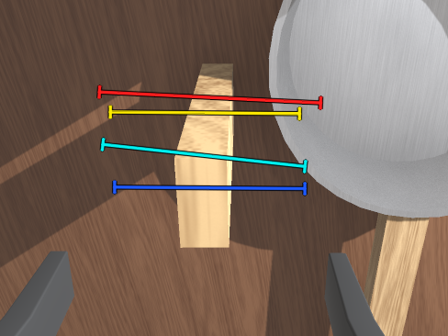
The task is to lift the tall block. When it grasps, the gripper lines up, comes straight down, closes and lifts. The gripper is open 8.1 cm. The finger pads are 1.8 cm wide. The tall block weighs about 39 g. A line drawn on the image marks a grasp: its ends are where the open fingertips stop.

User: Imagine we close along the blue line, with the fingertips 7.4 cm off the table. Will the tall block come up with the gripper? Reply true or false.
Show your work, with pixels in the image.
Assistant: Open fingertips: [114, 187] and [304, 188]
Way in: clear.
The fingers overlap it by 4.5 cm from their tips.
Width at the pads: 1.6 cm
Once gripped, the pads press on it head-on.
Weight: about 39 g
Center of mass: [212, 134], 1.5 cm horizontally from the middle of where it's gripped
The pads can hold that.
Answer: true
